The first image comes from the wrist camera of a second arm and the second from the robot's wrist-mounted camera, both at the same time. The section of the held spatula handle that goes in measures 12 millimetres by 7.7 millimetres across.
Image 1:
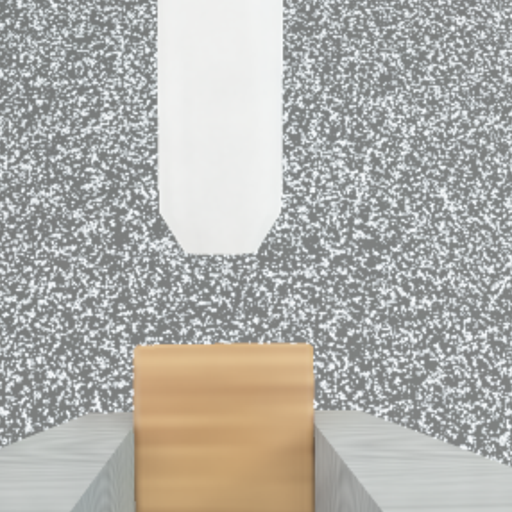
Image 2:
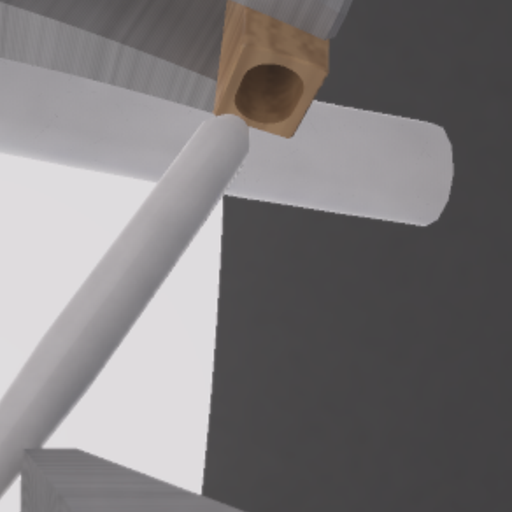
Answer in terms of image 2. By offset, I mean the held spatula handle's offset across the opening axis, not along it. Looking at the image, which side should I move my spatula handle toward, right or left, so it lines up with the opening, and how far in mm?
Right, 4.8 mm
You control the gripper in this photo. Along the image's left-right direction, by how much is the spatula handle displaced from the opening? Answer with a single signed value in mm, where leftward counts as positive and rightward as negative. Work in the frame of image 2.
+4.8 mm
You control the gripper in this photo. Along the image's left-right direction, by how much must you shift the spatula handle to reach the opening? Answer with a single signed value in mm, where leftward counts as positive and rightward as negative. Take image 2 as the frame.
-4.8 mm
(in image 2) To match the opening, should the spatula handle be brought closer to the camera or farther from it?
Farther
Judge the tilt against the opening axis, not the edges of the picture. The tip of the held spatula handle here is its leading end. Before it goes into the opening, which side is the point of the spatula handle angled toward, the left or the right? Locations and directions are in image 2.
It's angled toward the right.
